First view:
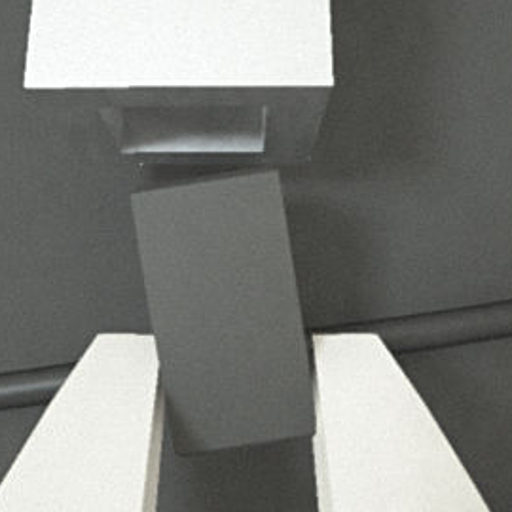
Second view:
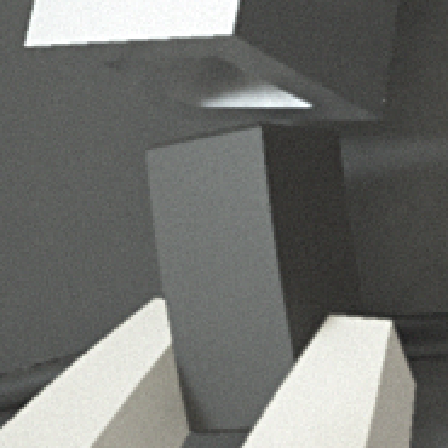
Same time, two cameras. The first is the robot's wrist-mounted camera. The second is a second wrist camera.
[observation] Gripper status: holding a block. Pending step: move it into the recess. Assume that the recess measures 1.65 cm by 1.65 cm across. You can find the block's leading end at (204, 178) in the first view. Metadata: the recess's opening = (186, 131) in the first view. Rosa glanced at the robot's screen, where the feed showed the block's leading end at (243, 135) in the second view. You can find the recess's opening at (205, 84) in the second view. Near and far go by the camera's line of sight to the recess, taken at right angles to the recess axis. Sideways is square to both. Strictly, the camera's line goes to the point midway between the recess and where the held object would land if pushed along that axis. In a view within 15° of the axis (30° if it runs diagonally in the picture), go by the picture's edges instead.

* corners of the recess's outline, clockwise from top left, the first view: (96, 106), (266, 105), (262, 151), (121, 152)
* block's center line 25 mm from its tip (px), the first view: (240, 395)
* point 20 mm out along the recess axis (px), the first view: (184, 321)
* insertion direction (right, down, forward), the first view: [0.00, -0.97, 0.25]
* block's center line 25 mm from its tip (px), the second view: (279, 378)
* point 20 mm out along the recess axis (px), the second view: (180, 285)
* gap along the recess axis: 4 mm
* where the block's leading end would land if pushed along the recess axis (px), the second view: (248, 99)
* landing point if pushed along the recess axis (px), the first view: (205, 145)

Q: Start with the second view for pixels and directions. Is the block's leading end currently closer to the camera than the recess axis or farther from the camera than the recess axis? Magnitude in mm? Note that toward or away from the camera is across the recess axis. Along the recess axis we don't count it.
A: farther, 3 mm

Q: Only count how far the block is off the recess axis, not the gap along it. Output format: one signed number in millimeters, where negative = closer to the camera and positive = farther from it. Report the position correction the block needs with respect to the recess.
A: -3

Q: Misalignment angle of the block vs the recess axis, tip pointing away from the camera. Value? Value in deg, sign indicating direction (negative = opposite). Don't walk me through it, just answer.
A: -3.3

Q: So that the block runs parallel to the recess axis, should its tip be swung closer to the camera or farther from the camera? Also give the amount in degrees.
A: farther, 3.3°

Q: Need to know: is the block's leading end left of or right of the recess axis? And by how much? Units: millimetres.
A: right, 5 mm

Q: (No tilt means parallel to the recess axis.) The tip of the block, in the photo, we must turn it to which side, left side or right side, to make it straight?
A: right

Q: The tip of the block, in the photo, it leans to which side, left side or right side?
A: left

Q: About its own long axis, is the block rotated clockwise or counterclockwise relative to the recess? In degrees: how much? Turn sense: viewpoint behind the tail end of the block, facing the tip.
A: clockwise, 0.4°

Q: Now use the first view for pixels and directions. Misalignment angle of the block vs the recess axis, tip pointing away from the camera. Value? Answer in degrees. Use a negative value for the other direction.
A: -11.2

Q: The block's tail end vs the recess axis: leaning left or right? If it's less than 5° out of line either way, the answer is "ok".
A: right

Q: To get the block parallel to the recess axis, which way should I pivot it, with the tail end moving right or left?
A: left
